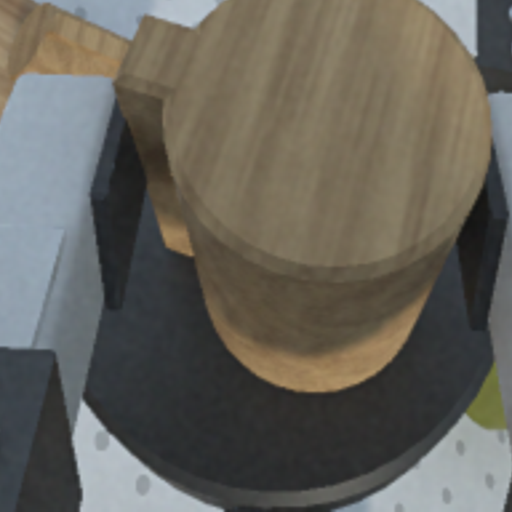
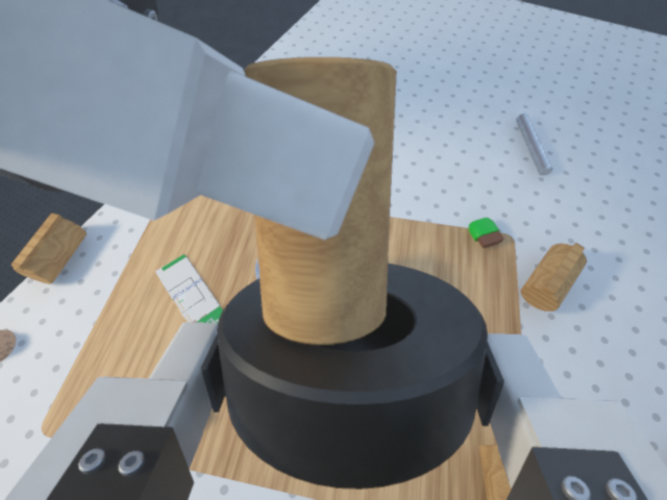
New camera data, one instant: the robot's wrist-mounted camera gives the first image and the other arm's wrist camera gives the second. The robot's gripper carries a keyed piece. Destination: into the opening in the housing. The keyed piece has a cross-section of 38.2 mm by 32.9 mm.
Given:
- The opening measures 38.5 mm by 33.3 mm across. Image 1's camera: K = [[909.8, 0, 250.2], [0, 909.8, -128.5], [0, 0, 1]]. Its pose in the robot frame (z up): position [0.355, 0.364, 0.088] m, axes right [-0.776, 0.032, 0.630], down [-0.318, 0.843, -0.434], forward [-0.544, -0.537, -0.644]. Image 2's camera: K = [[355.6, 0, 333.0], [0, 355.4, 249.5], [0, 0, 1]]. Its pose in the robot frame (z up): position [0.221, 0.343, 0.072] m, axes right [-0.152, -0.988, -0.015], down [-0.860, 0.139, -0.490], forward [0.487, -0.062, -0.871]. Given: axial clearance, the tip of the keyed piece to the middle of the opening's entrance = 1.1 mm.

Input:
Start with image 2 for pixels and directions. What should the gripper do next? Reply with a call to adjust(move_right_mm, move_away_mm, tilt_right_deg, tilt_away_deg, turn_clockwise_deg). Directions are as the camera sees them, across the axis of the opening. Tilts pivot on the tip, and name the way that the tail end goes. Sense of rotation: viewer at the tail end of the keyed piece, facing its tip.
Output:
adjust(7.8, 0.7, 0, 0, -16)
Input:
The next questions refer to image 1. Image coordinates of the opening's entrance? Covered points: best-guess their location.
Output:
(308, 218)
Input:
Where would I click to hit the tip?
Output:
(311, 269)
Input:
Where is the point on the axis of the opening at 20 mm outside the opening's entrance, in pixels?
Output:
(311, 172)
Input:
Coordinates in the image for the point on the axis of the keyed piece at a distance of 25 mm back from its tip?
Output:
(316, 215)
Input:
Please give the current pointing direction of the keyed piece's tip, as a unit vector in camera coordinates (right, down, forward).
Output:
[0.03, 0.62, 0.78]
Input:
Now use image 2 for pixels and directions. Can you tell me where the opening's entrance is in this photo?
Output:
(353, 313)
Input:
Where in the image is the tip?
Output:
(324, 311)
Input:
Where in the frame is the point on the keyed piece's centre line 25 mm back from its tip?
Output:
(322, 222)
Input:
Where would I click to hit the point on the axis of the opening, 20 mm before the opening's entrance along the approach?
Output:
(353, 244)
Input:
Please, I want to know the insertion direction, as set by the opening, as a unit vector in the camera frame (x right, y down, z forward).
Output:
[0.01, 0.94, 0.34]
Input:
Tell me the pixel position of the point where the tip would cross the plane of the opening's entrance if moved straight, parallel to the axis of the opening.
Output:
(324, 314)
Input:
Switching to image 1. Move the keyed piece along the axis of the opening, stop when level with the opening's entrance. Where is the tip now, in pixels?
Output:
(310, 271)
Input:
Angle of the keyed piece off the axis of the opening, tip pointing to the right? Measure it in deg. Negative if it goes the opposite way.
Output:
0
